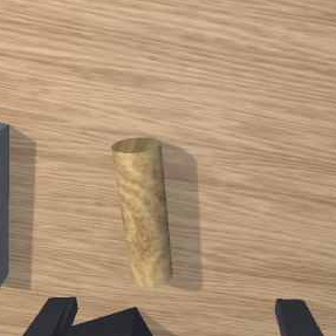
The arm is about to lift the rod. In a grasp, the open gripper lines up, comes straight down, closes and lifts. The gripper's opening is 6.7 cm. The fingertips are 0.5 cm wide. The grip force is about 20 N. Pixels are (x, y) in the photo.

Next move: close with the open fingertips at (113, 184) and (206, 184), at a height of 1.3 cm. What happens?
It's held firmly, and lifts cleanly.
